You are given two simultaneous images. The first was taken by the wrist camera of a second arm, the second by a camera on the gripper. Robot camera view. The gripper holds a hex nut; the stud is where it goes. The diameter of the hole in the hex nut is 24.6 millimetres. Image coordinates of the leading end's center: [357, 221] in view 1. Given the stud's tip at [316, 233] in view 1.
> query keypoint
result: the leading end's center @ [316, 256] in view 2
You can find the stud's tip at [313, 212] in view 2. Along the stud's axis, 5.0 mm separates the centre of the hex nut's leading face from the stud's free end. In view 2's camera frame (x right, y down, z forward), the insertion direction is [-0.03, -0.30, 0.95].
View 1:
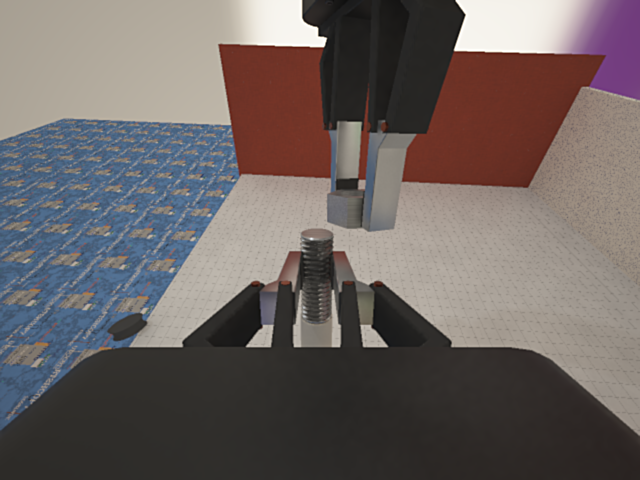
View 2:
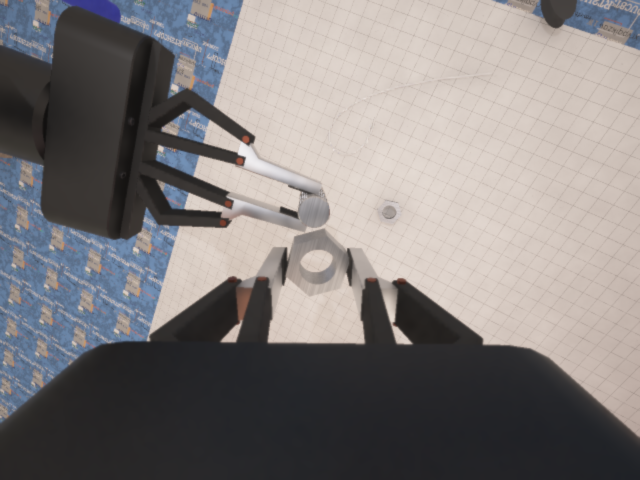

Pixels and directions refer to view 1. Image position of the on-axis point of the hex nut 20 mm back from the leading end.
[358, 193]

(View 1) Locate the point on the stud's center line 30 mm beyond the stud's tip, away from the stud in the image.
[317, 189]

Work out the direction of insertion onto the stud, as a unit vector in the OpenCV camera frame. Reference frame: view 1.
[-0.01, 0.94, 0.35]

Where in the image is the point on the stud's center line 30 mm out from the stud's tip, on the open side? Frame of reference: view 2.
[314, 222]

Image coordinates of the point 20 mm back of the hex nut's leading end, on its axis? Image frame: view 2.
[317, 267]

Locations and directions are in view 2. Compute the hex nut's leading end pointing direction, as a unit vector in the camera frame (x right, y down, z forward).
[-0.07, -0.30, 0.95]

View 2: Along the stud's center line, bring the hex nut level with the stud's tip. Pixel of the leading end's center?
[315, 254]

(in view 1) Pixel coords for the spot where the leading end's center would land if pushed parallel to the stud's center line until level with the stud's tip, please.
[356, 228]

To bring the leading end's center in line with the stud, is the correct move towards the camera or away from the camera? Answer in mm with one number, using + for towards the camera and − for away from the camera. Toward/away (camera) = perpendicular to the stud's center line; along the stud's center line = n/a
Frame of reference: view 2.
31.6

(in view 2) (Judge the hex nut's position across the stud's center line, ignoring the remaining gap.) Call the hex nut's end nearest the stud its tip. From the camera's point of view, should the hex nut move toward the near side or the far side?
Toward the near side.

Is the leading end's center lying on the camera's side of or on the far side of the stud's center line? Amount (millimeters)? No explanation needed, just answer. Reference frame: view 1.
far side, 14.2 mm

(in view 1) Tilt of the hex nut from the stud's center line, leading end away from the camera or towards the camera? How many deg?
towards, 2°

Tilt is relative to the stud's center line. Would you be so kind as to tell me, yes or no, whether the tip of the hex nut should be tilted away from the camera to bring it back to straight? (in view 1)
Yes
